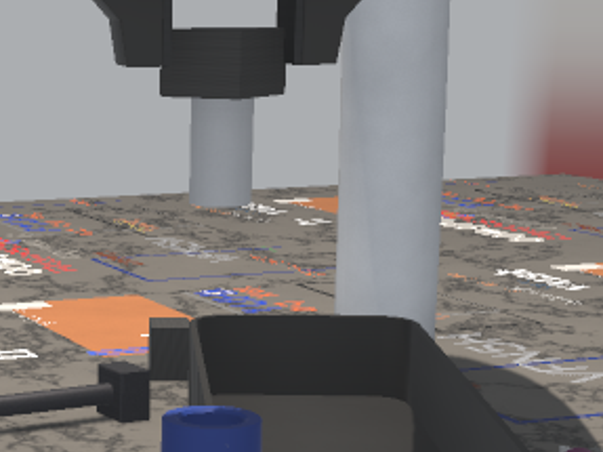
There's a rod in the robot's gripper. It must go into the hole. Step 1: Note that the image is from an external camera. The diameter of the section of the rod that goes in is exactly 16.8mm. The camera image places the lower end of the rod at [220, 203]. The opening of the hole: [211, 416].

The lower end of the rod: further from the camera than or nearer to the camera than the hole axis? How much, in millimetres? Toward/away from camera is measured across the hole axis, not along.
Can't tell exactly from this view: probably between 9.0 mm further and 19.0 mm further. A closer look or another angle would help.

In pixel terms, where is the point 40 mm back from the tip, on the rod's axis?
[223, 53]

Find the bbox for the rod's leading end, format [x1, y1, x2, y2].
[189, 199, 250, 207]

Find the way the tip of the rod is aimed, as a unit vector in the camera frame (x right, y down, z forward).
[0.01, 0.97, 0.24]

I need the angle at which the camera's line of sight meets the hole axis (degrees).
76 degrees

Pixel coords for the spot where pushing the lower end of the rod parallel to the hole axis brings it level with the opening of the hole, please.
[215, 403]

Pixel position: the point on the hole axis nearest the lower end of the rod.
[216, 210]
